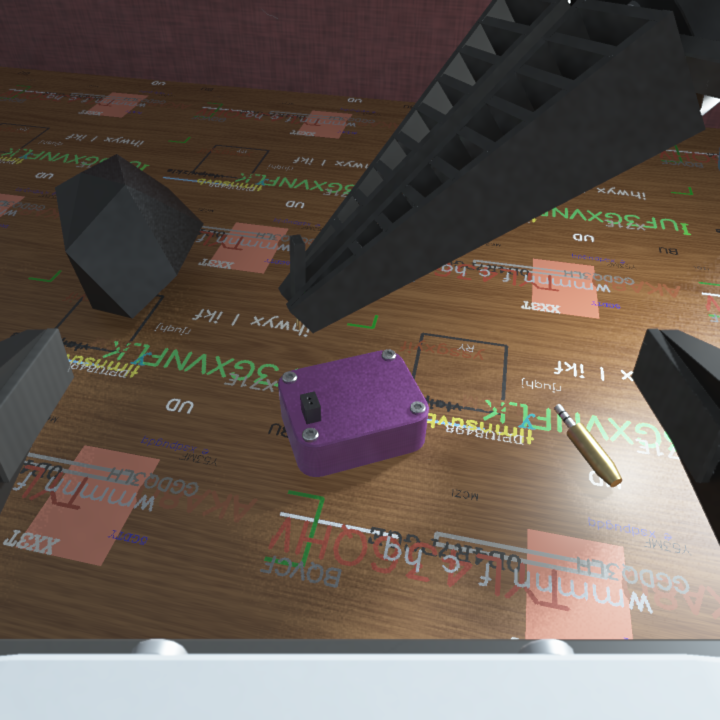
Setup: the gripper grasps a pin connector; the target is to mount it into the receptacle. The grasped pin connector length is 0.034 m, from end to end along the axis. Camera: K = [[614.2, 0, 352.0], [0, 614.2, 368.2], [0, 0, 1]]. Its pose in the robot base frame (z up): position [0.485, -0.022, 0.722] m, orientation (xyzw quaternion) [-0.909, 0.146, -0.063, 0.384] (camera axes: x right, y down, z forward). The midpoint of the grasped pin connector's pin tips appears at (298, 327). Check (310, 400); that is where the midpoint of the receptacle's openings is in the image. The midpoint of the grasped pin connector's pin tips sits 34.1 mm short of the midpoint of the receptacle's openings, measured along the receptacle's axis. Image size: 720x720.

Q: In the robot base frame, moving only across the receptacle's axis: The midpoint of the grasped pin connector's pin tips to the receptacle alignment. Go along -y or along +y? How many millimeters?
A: 3.9 mm -y

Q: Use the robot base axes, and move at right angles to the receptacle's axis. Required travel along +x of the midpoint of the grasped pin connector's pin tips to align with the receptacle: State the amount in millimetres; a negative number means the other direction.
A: 1.6

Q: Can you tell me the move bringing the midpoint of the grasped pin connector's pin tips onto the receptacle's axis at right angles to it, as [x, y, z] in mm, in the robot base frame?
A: [1.6, -3.9, 0.0]

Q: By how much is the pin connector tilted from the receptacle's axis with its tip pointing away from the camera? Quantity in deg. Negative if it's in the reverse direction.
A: -3

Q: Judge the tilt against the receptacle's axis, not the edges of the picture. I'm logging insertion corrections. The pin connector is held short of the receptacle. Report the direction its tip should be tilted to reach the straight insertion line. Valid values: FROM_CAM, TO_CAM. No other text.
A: FROM_CAM

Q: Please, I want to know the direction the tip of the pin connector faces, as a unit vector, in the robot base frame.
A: [-0.06, -0.04, -1.00]

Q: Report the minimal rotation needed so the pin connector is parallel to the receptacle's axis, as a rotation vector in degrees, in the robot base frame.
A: [2, -4, 0]

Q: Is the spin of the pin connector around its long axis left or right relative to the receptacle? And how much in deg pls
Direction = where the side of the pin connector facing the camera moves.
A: Can't tell exactly from this view: somewhere between 21° left and 14° right. I'd look again from closer, or from another side.

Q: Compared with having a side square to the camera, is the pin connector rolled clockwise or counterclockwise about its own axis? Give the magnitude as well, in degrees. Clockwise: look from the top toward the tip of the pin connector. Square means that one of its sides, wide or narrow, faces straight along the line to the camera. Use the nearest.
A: Unclear from this view: probably between 5° clockwise and 30° counterclockwise. A closer look or another angle would help.

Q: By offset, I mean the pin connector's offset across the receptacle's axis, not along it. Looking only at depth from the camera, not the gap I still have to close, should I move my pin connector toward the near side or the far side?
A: Toward the near side.
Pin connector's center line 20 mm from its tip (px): (297, 278)
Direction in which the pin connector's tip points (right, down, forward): [-0.05, 0.75, 0.66]
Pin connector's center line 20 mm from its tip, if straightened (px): (294, 280)
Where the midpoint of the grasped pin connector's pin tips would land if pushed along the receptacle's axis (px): (303, 394)
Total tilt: 4°
